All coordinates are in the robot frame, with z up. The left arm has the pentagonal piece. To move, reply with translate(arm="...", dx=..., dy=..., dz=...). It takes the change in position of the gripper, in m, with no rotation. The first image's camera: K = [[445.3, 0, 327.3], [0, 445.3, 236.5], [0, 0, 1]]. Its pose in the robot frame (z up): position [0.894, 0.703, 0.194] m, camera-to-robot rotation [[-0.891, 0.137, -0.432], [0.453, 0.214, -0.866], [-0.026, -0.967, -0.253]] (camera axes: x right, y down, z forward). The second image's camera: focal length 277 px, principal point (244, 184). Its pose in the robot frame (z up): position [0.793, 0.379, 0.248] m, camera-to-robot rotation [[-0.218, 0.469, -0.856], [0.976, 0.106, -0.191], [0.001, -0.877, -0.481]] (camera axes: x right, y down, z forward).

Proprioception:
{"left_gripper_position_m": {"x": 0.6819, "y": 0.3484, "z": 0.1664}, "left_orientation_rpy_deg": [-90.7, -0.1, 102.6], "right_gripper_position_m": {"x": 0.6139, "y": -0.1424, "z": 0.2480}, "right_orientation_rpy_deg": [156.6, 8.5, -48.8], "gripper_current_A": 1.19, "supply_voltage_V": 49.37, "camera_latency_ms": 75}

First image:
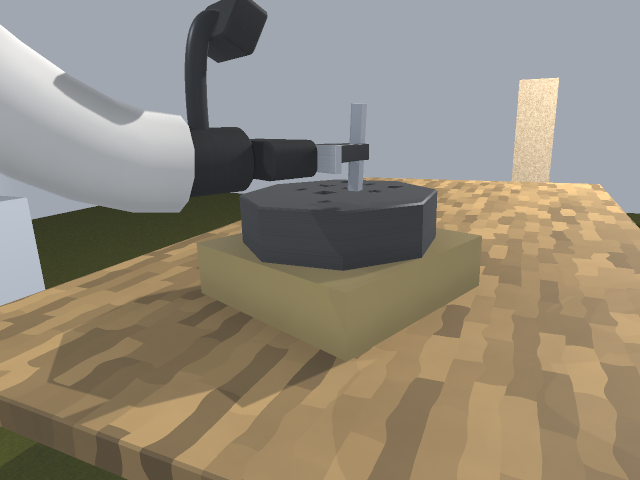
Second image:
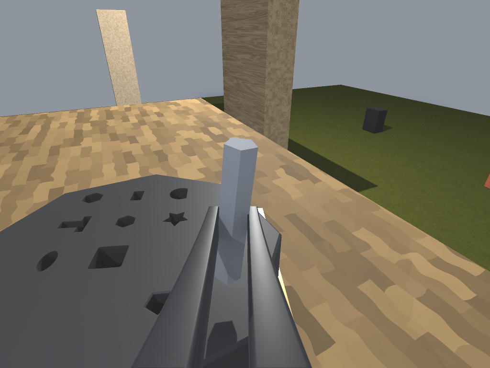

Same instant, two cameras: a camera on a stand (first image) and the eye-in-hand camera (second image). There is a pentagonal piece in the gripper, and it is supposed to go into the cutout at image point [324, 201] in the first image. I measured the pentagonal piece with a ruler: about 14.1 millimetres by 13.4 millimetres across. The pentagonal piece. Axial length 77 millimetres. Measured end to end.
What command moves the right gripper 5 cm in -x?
translate(arm="right", dx=-0.0500, dy=0.0000, dz=0.0000)
